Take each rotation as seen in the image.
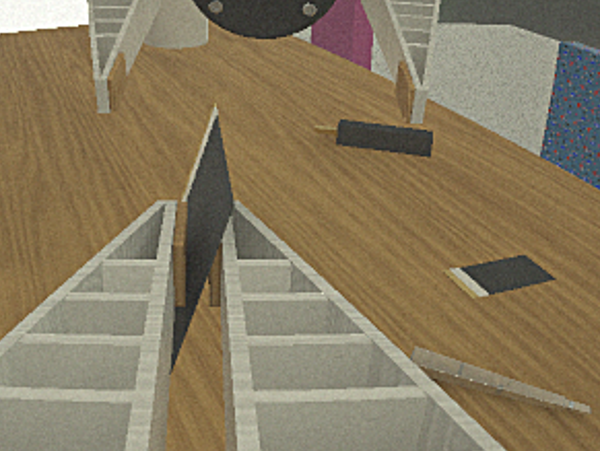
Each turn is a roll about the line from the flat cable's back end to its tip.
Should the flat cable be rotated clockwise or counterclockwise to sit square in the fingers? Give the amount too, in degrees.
Counterclockwise, 18°

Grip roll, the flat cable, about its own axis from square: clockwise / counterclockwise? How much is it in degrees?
Clockwise, 18°
